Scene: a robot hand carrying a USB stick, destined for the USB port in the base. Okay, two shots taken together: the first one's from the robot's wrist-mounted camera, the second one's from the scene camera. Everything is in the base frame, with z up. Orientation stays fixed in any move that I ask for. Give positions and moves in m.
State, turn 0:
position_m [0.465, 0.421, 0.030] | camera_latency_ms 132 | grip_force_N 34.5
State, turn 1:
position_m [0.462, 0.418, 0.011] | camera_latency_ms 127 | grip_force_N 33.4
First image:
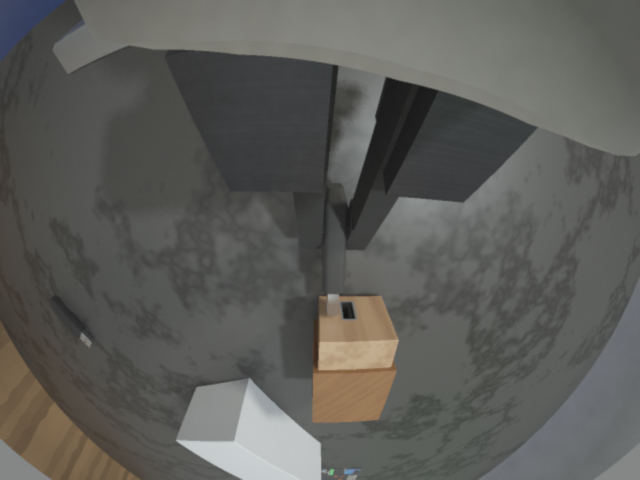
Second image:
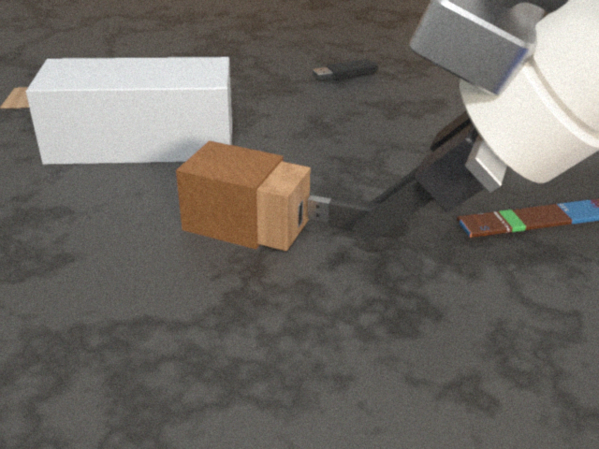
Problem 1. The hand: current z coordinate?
0.011 m

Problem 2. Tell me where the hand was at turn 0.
[0.465, 0.421, 0.030]

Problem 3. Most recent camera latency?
127 ms
